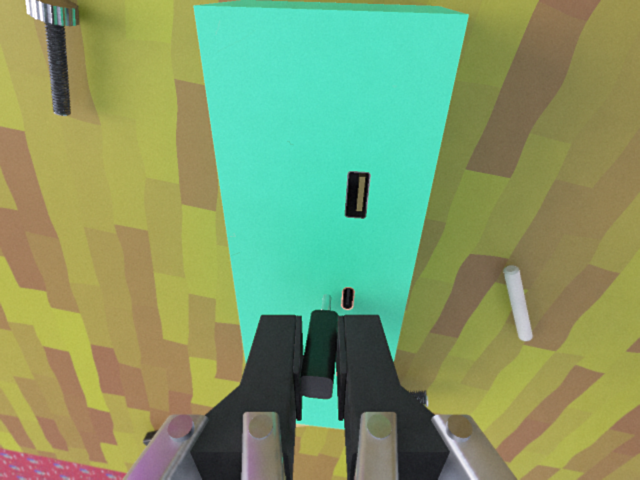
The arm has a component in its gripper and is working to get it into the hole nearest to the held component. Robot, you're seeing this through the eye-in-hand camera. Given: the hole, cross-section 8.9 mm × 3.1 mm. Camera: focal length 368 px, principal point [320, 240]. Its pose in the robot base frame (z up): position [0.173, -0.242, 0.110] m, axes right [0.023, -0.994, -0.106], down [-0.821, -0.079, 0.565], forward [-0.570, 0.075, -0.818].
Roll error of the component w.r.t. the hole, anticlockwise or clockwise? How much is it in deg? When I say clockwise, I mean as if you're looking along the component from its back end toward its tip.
anticlockwise, 1 deg

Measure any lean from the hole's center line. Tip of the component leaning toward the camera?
Yes

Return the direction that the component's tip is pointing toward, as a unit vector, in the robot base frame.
[0.07, 0.00, -1.00]

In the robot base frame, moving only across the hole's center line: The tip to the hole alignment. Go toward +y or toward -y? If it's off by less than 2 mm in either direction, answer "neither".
-y

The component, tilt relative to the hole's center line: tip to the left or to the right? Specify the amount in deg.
0 deg

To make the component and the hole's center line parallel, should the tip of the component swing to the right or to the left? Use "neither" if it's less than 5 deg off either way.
neither

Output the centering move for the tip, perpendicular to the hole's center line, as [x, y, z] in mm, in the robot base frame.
[0.9, -6.2, 0.0]

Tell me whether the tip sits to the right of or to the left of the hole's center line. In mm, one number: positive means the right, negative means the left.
-6.2

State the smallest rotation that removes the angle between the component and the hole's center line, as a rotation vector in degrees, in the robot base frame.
[0, 4, 0]

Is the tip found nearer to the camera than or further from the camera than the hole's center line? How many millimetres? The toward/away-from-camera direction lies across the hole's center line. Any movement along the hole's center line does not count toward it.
further, 1.1 mm

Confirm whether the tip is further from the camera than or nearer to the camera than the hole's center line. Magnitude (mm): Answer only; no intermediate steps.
further, 1.1 mm

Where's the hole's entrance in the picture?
[347, 298]

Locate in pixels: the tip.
[327, 302]

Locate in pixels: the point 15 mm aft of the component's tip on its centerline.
[322, 344]

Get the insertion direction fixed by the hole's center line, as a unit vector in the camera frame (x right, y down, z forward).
[0.11, -0.56, 0.82]

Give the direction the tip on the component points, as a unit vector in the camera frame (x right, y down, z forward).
[0.11, -0.62, 0.77]

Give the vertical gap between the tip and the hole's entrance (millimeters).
1.7 mm

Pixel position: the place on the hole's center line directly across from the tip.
[347, 302]

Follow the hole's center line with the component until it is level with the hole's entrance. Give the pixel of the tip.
[327, 298]
